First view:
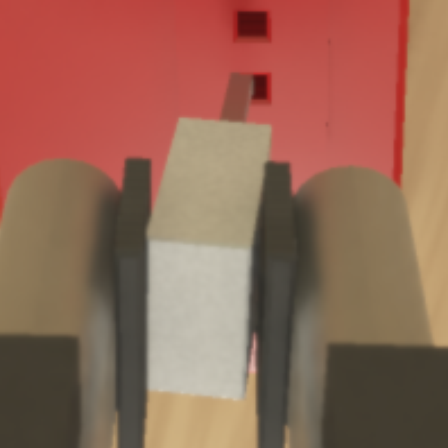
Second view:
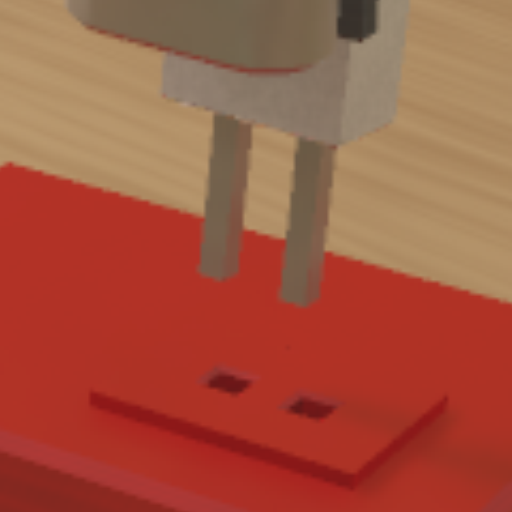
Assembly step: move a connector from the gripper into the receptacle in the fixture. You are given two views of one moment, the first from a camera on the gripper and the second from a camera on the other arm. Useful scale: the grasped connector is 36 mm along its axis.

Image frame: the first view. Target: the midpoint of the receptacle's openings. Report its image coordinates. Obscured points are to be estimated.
[252, 58]

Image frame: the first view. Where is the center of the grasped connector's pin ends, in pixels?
[240, 114]

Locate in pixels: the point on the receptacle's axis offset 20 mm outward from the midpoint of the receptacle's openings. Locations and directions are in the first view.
[247, 152]

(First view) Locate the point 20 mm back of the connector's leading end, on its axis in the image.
[218, 219]

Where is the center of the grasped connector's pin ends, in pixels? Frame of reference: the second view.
[258, 286]

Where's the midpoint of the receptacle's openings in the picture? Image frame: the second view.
[269, 392]

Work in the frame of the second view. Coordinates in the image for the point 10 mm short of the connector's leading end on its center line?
[270, 173]

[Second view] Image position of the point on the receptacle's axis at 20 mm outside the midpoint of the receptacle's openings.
[283, 173]

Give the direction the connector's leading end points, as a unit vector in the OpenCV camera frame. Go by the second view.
[-0.08, 0.91, 0.42]

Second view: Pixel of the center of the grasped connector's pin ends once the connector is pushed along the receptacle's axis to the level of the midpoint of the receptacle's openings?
[252, 379]

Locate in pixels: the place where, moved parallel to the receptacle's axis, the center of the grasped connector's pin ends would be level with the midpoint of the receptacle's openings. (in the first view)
[242, 75]

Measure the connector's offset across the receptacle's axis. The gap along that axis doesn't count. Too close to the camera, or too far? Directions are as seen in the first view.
Too far.

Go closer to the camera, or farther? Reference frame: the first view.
Closer.

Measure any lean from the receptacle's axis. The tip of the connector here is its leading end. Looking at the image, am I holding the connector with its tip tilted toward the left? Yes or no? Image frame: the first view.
No

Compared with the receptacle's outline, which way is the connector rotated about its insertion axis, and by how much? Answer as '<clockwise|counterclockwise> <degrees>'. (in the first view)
clockwise 3

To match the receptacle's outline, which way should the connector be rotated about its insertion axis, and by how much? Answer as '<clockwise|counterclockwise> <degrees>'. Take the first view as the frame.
counterclockwise 3

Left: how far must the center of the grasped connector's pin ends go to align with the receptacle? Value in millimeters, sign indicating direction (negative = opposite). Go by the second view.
-1.5

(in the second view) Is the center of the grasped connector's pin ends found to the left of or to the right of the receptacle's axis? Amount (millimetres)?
1.5 mm left
